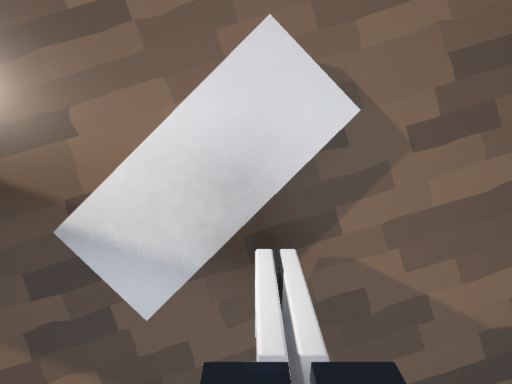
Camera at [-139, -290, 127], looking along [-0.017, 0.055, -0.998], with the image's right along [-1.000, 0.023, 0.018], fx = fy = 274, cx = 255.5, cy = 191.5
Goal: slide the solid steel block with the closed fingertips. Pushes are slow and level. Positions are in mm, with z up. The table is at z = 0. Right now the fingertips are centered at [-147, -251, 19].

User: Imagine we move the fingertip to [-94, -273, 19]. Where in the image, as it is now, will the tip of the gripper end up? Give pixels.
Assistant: [138, 222]

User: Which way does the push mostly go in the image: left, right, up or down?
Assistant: left

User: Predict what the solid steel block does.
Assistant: It slides, and turns clockwise by about 35° (seen from above).
